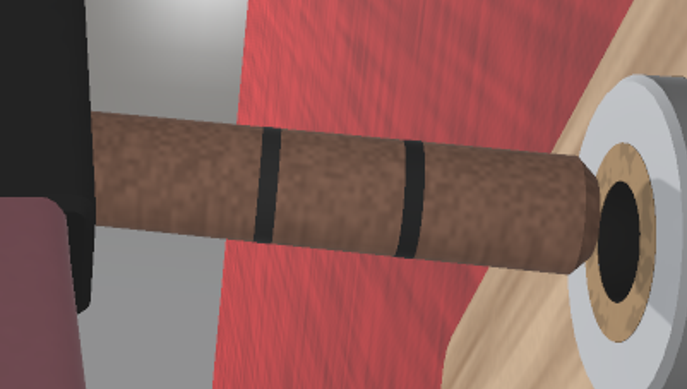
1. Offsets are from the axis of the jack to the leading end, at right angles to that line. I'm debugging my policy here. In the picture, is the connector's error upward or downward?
Upward

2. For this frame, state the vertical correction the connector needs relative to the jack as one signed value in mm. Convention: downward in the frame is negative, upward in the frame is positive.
-1 mm

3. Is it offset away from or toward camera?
Toward

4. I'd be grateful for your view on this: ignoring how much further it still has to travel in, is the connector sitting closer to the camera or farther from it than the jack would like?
closer

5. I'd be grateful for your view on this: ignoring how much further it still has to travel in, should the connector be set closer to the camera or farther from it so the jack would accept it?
farther

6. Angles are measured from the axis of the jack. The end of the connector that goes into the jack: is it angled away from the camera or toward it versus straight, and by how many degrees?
Toward the camera, 5.7°
